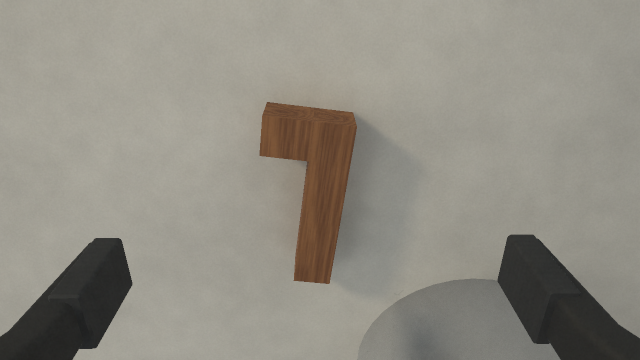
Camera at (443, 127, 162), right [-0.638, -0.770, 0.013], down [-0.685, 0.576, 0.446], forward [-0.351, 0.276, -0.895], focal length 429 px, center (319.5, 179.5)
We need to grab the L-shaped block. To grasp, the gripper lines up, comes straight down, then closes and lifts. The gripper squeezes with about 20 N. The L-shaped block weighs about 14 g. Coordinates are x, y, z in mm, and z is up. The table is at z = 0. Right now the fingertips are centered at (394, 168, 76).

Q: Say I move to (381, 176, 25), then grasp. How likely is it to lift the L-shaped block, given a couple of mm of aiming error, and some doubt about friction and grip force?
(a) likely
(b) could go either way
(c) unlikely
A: c

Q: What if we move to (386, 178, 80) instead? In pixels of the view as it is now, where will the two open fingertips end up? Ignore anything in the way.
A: (120, 313) and (488, 309)

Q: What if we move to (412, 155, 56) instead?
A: (131, 147) and (480, 145)
